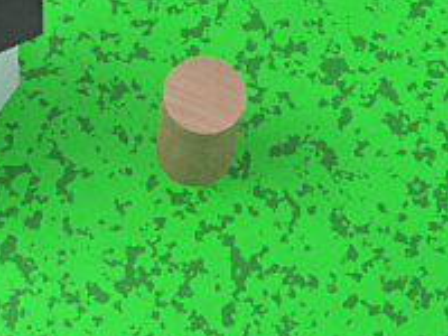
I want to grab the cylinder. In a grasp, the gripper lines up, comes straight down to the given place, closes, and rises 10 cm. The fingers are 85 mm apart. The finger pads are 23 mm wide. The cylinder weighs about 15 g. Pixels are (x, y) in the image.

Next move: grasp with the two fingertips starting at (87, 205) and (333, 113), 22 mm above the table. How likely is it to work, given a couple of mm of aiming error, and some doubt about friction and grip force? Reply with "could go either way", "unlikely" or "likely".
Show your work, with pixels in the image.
Way in: clear.
The fingers overlap it by 25 mm from their tips.
Width at the pads: 25 mm
Once gripped, the pads press on it head-on.
Weight: about 15 g
Center of mass: (199, 123), 8 mm horizontally from the middle of where it's gripped
The pads can hold that.
Answer: likely
